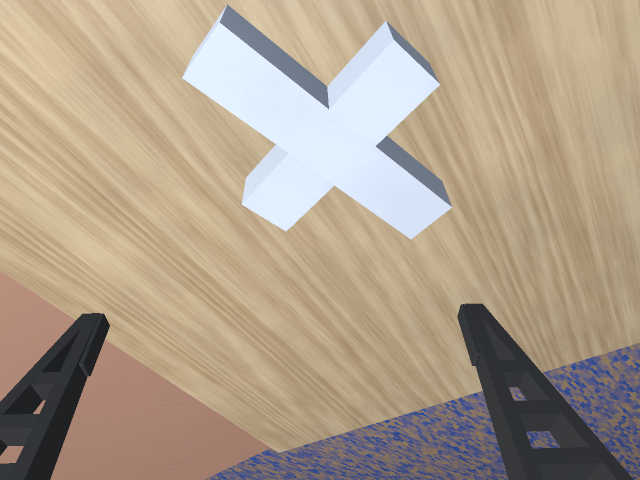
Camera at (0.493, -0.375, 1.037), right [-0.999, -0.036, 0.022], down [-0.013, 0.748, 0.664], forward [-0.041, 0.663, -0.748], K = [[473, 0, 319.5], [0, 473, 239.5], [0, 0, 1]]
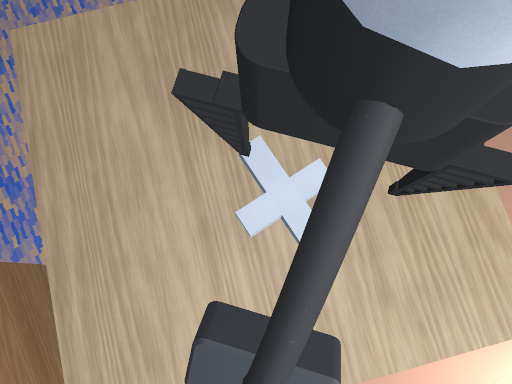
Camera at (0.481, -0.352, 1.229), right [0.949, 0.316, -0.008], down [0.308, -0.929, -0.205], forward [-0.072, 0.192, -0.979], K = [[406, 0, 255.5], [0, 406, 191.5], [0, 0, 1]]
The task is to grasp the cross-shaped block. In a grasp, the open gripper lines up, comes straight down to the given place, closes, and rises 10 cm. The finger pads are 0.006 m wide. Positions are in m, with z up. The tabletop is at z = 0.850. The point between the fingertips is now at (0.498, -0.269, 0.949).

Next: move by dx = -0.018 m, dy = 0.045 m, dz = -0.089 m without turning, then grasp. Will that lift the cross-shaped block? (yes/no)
no

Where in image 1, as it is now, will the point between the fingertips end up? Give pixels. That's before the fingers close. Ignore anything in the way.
(327, 231)

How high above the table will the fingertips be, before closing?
0.010 m
